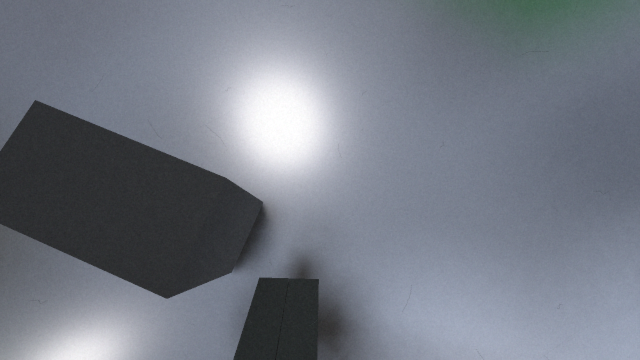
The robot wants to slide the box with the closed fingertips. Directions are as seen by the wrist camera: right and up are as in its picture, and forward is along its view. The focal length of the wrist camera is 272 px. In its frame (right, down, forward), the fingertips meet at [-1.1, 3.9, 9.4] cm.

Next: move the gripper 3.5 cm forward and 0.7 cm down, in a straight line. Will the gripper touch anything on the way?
No.

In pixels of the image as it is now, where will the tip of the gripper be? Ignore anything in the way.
[297, 278]

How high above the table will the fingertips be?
1.1 cm
